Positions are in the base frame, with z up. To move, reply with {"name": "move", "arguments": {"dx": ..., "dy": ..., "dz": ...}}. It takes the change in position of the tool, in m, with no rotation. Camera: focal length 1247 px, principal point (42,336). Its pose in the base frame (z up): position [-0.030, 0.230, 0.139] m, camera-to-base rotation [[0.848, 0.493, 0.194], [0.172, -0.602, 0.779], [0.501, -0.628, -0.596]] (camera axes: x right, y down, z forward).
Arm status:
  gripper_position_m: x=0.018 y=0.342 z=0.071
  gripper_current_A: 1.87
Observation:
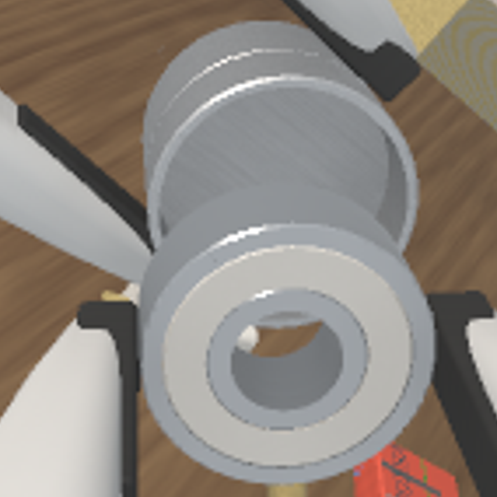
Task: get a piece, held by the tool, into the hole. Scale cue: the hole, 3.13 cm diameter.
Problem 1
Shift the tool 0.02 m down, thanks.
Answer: {"name": "move", "arguments": {"dx": 0.000, "dy": 0.000, "dz": -0.020}}
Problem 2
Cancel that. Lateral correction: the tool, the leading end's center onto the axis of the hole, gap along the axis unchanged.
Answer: {"name": "move", "arguments": {"dx": 0.001, "dy": 0.001, "dz": 0.005}}
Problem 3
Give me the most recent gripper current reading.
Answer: 1.87 A
